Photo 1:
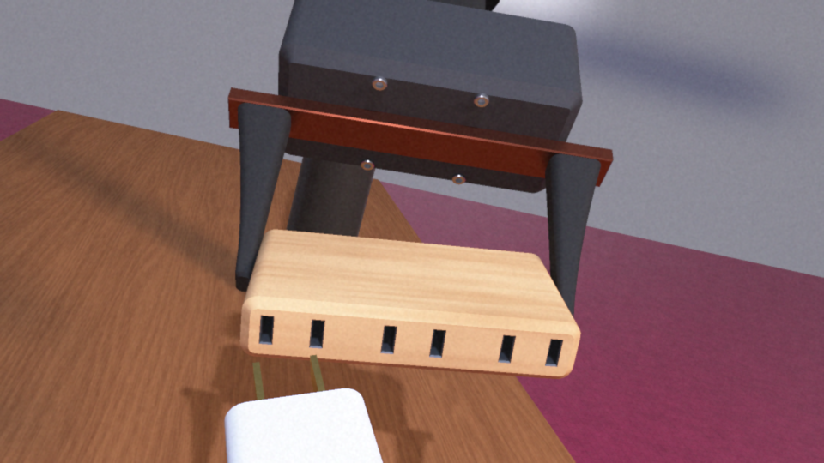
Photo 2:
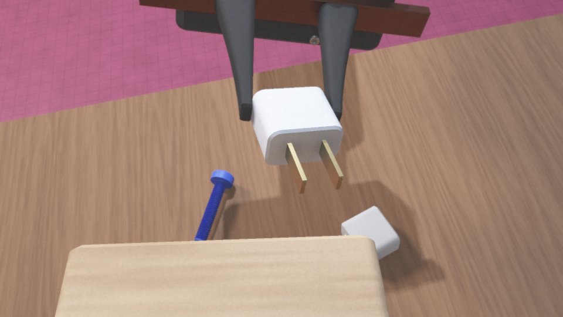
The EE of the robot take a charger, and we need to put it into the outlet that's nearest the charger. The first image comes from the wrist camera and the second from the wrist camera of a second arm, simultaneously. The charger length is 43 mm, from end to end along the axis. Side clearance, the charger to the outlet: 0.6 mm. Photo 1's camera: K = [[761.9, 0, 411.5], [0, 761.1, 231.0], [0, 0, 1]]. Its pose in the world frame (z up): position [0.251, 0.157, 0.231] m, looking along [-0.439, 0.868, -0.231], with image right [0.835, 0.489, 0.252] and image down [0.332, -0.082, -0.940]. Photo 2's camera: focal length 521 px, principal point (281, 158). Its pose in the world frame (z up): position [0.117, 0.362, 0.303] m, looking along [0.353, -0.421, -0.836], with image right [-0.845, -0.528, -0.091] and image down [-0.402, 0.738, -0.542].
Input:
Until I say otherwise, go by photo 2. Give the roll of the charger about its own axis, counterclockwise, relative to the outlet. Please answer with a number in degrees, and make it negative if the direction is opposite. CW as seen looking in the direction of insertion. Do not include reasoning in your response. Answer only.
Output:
6.4
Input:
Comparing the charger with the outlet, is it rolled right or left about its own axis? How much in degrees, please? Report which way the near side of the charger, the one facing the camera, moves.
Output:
right, 6.4°
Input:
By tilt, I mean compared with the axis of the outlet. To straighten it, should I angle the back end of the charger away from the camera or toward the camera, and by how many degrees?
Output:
Toward the camera, 3.0 degrees
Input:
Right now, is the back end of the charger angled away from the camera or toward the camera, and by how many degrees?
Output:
Away from the camera, 3.0 degrees
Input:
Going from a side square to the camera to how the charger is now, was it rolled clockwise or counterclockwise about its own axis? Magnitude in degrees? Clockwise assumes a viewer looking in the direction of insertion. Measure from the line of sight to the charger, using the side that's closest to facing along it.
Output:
counterclockwise, 26.3°
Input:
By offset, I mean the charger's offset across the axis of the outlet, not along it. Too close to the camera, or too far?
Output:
Too close.
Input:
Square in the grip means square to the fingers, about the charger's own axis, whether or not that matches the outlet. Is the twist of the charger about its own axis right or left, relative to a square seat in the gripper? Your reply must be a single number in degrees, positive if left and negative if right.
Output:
0.9
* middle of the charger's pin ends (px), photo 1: (285, 368)
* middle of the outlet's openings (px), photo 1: (291, 332)
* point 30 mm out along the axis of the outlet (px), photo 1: (281, 400)
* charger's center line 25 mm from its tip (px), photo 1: (299, 446)
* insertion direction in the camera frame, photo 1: [-0.07, -0.37, 0.93]
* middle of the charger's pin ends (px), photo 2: (321, 185)
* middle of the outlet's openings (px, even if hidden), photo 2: (328, 246)
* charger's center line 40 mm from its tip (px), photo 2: (288, 109)
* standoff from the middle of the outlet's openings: 21 mm
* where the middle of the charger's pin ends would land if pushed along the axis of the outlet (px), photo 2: (329, 242)
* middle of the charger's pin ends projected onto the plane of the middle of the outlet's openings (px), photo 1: (292, 323)
